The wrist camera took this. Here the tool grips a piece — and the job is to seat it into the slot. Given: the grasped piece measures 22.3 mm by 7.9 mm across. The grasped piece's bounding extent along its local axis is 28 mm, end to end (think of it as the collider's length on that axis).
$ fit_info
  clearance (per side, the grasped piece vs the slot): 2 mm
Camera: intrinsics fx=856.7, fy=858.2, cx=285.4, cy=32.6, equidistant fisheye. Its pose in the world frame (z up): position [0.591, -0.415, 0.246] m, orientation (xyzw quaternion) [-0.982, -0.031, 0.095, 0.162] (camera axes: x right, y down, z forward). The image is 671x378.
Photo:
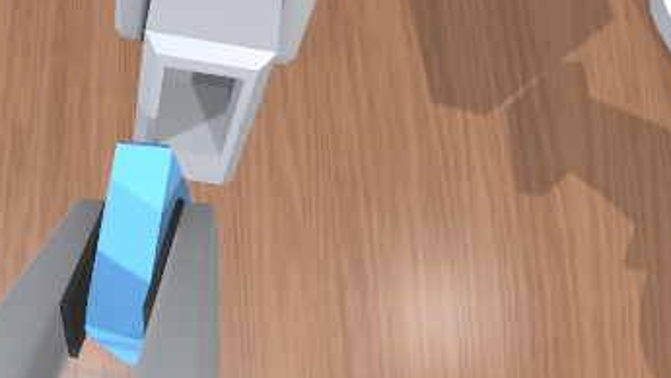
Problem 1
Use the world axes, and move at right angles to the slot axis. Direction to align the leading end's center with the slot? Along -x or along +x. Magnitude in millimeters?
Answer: +x, 3.0 mm
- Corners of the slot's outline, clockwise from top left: (164, 66), (244, 79), (220, 157), (152, 146)
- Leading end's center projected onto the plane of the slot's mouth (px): (170, 102)
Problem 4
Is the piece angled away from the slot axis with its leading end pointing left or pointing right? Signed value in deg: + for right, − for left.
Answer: +1
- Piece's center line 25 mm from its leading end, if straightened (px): (136, 331)
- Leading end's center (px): (159, 169)
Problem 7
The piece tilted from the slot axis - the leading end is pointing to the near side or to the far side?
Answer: Near side
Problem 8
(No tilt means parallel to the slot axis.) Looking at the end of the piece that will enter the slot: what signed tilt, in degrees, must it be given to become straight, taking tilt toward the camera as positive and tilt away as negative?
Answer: -4°
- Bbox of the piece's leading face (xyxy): [126, 140, 189, 195]
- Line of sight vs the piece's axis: 70°
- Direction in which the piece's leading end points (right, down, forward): [0.10, -0.85, 0.51]
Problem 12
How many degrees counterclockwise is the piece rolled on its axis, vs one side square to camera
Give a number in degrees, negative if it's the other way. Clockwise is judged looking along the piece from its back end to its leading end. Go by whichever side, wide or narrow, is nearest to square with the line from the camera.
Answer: +14
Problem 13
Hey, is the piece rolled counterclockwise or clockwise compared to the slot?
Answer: Counterclockwise
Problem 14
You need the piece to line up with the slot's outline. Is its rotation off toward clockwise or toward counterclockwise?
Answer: It's off toward counterclockwise.
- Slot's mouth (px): (194, 115)
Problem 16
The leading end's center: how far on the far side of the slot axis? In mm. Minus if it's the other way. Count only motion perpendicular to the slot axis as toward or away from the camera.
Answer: -2.9
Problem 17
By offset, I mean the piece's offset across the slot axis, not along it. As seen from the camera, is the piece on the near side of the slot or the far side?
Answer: near
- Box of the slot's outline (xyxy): [152, 66, 244, 157]
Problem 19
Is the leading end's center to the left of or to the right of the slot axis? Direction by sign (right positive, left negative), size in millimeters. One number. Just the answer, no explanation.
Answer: -4.2
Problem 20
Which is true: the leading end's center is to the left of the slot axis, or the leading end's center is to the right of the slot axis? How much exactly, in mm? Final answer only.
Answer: Left, 4.2 mm
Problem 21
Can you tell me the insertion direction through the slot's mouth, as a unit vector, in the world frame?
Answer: [-0.07, 0.96, -0.28]
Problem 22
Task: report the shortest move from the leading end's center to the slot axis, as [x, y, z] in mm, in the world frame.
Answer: [3.0, -0.9, -4.0]
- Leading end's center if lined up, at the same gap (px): (186, 181)
